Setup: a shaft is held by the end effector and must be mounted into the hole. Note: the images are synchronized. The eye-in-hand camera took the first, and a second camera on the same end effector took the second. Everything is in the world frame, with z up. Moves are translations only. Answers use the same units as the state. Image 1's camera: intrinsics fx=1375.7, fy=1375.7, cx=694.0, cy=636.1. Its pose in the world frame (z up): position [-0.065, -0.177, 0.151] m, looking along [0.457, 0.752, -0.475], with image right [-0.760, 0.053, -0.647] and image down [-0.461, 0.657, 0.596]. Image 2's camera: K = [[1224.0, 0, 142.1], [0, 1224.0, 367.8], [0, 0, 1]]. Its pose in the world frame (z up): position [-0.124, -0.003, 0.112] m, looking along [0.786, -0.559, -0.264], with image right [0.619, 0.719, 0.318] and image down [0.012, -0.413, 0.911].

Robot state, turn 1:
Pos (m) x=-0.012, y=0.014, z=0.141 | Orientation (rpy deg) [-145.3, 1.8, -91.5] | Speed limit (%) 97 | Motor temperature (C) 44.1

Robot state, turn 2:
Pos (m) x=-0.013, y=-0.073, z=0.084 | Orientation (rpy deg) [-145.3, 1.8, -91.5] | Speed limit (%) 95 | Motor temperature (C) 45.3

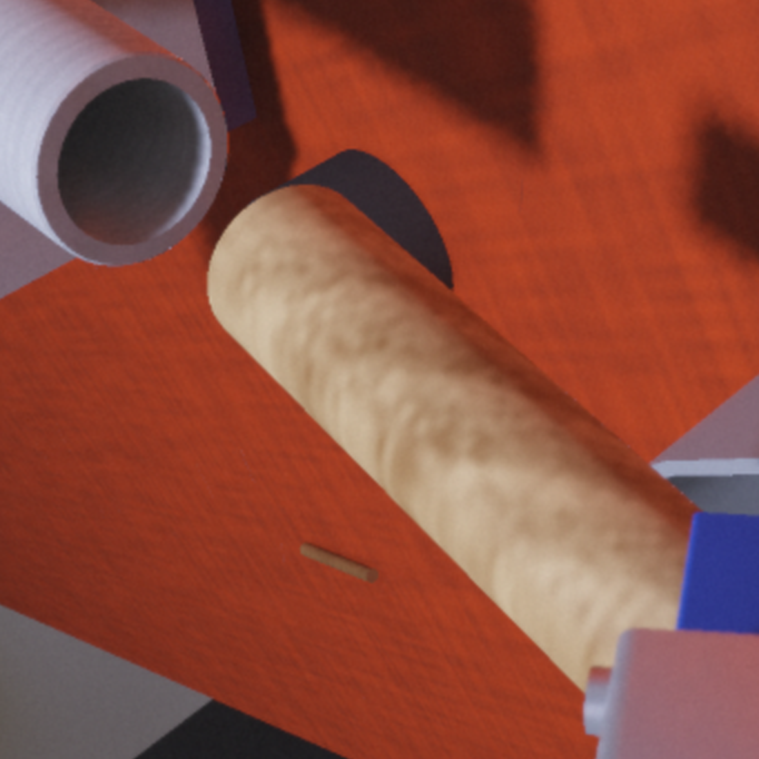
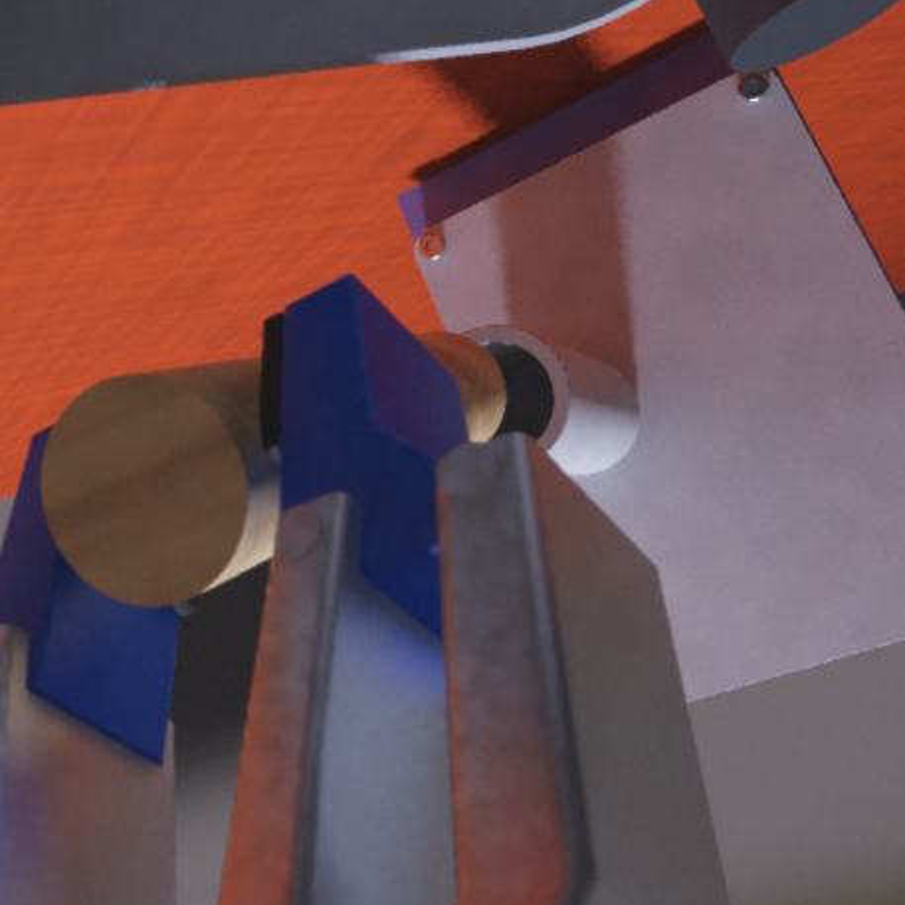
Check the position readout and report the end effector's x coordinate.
-0.013 m

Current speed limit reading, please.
95%
